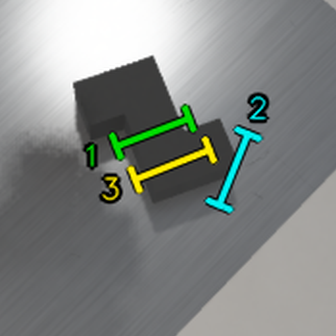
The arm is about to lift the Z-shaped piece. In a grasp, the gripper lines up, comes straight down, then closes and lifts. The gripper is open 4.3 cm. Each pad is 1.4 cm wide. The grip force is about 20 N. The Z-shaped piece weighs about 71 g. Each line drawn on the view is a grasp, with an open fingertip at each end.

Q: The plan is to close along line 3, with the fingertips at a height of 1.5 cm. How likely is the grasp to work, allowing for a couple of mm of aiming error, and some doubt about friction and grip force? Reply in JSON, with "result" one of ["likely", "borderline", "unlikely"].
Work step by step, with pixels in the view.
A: Open fingertips: (135, 179) and (209, 150)
Way in: a finger hits the Z-shaped piece at (219, 154).
Answer: {"result": "unlikely"}
